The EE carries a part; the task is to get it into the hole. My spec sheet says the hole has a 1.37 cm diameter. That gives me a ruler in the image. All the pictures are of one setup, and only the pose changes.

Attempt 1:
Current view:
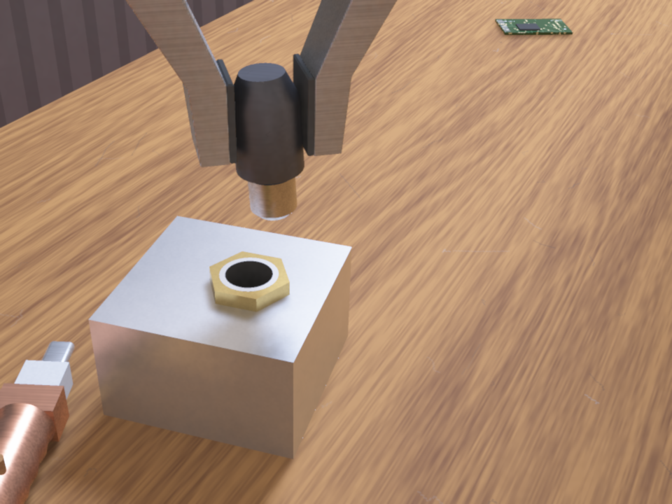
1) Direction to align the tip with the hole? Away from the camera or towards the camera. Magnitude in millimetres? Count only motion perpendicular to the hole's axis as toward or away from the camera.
1.6 mm towards
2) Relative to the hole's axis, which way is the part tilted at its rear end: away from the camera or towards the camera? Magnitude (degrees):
0.7° towards
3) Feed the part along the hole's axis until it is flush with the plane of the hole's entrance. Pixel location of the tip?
(275,270)

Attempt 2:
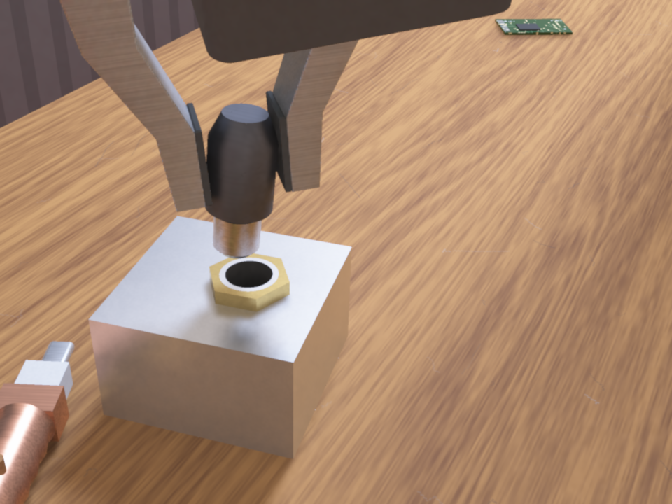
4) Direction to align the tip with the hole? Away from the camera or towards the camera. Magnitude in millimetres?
2.6 mm away
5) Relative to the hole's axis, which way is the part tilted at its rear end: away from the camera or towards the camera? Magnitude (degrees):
0.7° away
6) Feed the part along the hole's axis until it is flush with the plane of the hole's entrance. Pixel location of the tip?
(237,279)

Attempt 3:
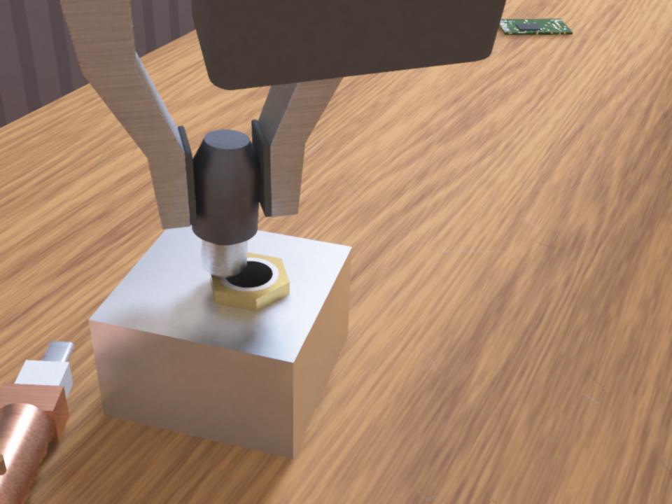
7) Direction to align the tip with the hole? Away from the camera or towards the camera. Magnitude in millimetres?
2.6 mm towards
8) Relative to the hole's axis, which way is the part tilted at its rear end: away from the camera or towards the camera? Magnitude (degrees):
0.4° away
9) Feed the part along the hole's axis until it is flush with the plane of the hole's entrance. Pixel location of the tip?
(224,270)

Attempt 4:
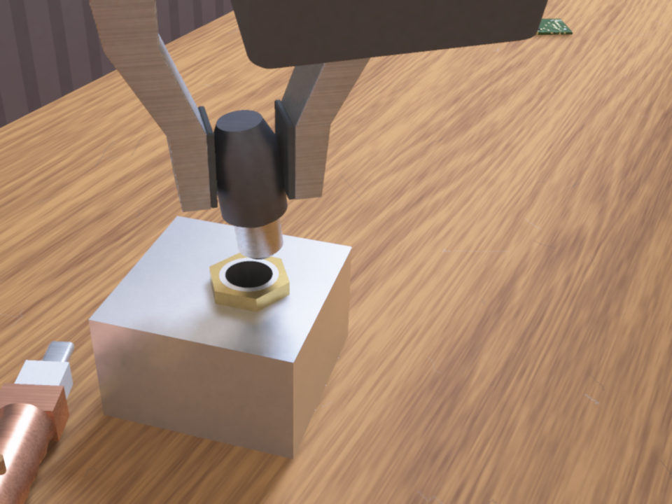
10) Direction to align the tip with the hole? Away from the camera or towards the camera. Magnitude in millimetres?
1.4 mm towards
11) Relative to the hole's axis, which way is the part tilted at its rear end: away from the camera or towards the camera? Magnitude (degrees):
1.7° towards
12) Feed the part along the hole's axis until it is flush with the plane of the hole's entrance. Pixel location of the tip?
(262,271)

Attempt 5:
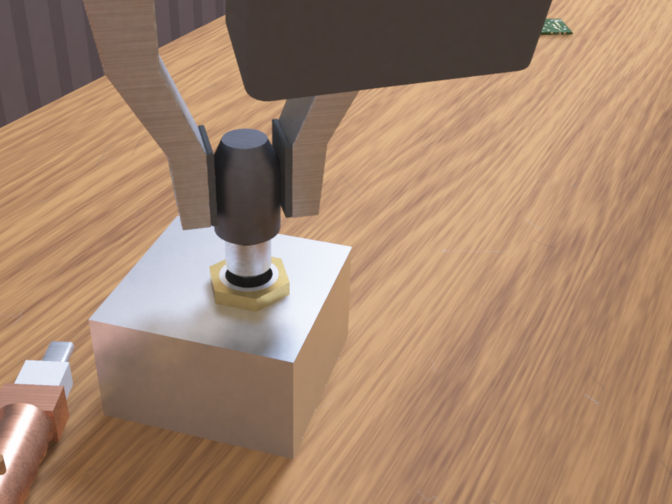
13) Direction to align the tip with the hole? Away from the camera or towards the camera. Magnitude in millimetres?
0.0 mm
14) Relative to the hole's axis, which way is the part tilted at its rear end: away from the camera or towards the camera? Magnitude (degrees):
0.0°
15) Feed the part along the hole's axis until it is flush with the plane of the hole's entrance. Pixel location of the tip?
(249,274)

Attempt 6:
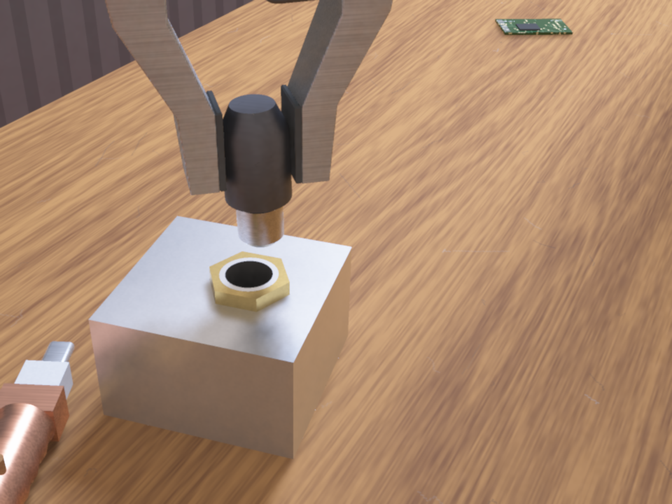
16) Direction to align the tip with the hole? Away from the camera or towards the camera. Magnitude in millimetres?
1.2 mm towards
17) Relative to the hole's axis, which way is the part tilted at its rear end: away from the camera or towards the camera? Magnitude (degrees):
0.3° towards
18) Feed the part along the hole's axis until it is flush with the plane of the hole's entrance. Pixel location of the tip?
(262,271)

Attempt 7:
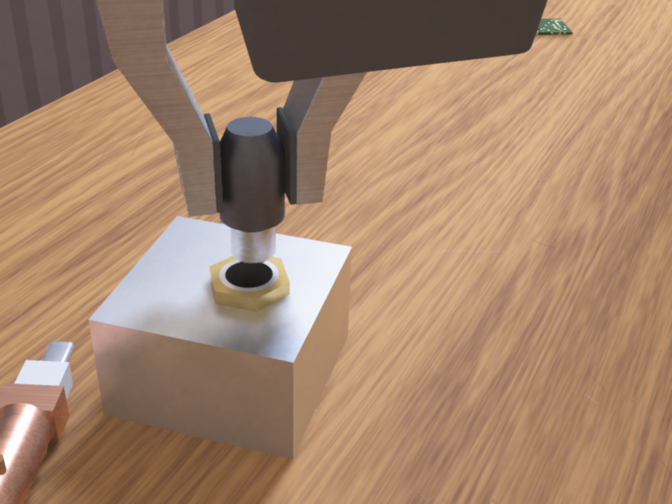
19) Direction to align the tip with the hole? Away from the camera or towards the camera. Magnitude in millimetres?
4.9 mm towards
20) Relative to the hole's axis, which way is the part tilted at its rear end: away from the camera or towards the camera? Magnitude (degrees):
0.0°
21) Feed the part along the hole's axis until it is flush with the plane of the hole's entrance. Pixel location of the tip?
(253,264)

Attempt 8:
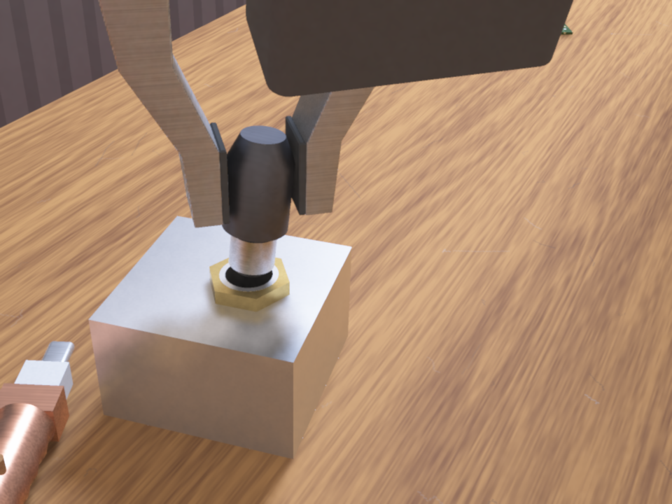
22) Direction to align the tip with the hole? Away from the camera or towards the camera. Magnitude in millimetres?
1.4 mm away
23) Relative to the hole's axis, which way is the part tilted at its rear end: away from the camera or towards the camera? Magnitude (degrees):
2.5° away
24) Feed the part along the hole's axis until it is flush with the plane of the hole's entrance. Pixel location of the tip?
(251,276)
